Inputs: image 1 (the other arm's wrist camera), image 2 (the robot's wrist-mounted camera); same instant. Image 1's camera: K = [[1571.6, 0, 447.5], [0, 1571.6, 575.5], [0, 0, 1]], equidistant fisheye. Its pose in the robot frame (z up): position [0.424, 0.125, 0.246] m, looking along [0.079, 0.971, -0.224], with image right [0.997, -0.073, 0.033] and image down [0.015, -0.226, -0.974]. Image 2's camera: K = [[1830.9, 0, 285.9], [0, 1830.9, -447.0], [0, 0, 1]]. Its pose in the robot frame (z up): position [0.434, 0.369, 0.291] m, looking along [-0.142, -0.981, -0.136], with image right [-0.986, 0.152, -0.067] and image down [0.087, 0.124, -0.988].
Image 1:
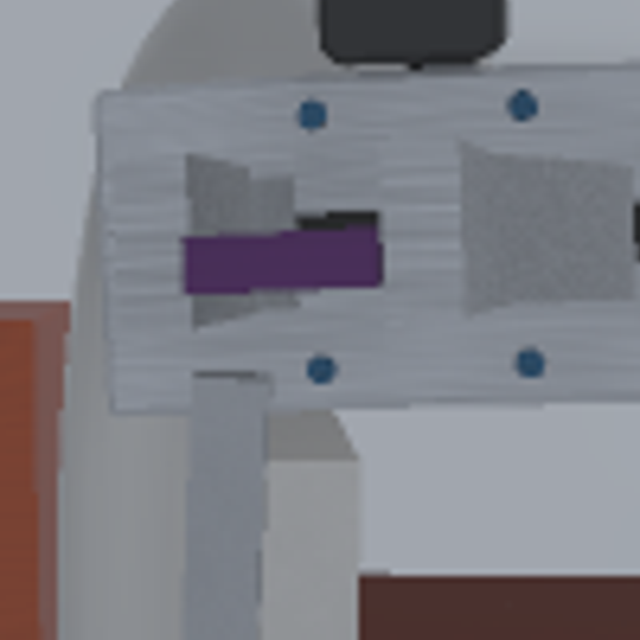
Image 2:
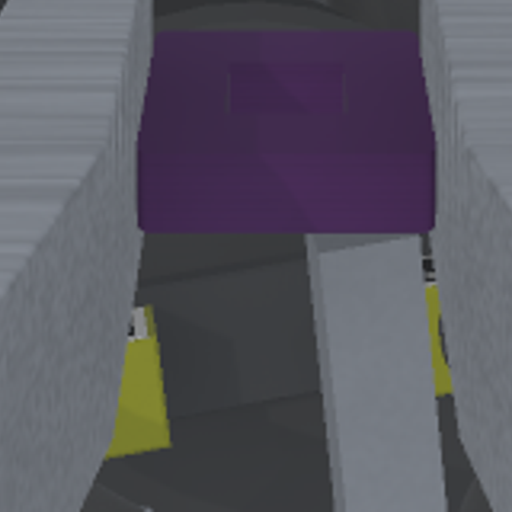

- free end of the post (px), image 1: [232, 375]
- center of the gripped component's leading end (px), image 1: [296, 288]
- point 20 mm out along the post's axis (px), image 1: [245, 141]
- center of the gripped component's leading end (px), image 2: [286, 165]
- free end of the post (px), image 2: [359, 219]
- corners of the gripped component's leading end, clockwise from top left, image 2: [156, 103], [415, 103], [437, 237], [135, 237]
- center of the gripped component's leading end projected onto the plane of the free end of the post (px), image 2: [298, 279]
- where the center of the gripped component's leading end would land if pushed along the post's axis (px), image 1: [291, 371]
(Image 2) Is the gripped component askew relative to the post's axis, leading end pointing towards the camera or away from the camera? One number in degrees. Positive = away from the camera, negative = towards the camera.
0
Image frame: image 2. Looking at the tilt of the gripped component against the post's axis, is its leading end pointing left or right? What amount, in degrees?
left, 6°
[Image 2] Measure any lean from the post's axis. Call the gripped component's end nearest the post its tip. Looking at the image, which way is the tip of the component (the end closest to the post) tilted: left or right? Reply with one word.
left
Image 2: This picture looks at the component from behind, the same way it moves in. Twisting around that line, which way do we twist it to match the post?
Counterclockwise.
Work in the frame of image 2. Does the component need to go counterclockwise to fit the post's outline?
Yes
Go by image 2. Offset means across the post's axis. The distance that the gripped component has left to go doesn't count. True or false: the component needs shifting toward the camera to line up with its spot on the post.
False
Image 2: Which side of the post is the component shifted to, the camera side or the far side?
The camera side, 6 mm.
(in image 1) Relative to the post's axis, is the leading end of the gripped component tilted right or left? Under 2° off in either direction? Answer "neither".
right
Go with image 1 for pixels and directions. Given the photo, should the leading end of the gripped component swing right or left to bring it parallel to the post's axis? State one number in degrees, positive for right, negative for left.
-6
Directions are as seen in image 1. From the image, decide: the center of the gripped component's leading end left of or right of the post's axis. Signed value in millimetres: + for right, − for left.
5
